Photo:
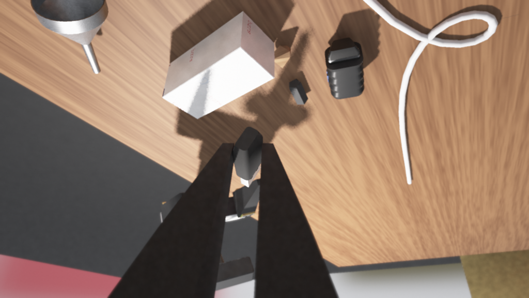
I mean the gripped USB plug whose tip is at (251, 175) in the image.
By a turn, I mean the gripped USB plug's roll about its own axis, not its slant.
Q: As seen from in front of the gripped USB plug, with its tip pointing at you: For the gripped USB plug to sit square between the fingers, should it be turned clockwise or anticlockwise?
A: clockwise
